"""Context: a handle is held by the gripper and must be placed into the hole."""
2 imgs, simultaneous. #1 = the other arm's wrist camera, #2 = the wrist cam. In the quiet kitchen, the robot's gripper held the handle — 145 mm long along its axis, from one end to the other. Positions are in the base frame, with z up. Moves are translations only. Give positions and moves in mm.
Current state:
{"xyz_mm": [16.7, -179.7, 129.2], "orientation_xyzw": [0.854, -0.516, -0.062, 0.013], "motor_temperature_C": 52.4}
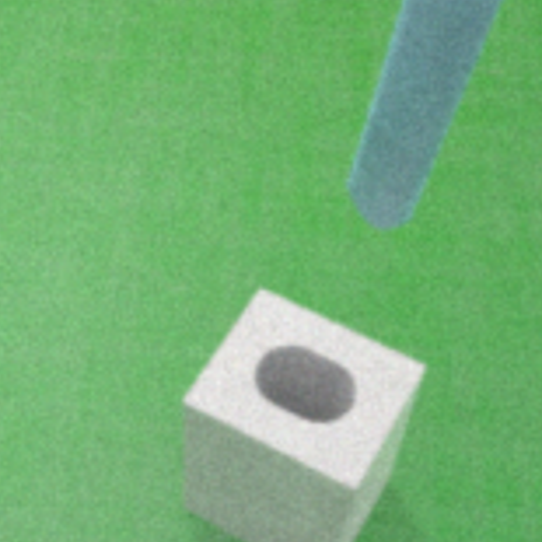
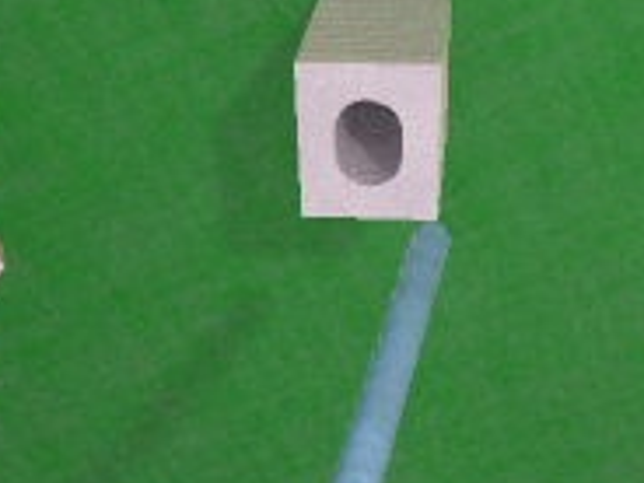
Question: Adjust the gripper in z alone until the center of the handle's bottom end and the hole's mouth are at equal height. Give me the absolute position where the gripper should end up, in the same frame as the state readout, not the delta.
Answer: [16.7, -179.7, 100.6]
